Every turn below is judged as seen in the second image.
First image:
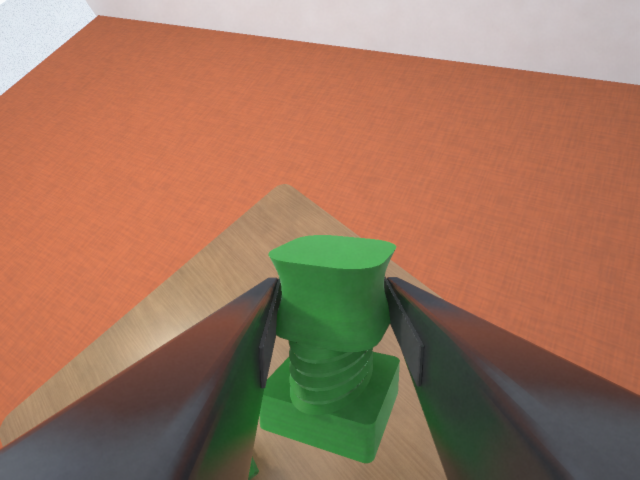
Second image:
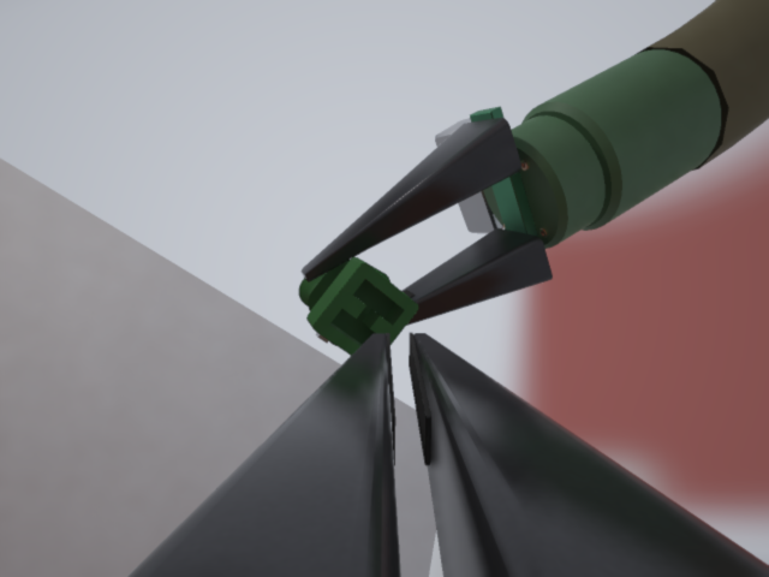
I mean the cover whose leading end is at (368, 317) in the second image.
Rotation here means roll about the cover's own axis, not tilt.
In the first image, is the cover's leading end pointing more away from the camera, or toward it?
Away

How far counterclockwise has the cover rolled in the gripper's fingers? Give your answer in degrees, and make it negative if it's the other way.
+24.0
